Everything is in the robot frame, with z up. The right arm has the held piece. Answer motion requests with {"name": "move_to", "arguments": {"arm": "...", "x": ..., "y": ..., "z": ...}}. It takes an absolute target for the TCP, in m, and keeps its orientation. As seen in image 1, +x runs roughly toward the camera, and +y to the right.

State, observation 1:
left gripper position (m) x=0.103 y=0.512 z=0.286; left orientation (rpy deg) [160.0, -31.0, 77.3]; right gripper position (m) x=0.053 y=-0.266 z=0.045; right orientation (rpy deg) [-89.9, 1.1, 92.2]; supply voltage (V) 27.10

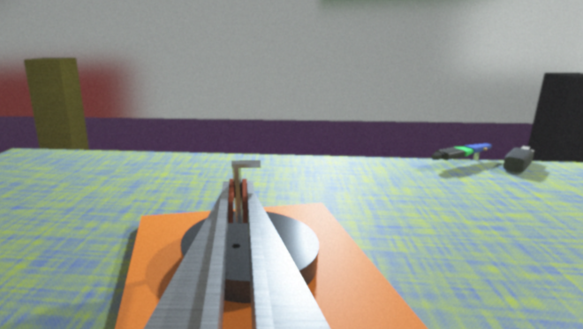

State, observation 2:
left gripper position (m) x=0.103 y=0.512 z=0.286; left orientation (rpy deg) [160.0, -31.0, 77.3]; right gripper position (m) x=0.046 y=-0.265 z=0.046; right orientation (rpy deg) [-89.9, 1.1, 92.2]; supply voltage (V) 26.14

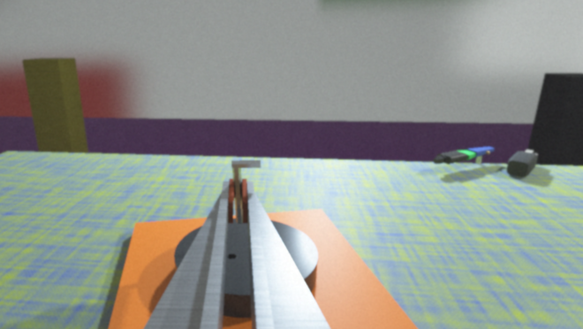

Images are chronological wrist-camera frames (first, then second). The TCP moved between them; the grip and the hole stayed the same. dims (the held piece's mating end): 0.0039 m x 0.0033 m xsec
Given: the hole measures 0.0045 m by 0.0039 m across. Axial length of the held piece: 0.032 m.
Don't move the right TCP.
{"name": "move_to", "arguments": {"arm": "right", "x": 0.046, "y": -0.265, "z": 0.046}}
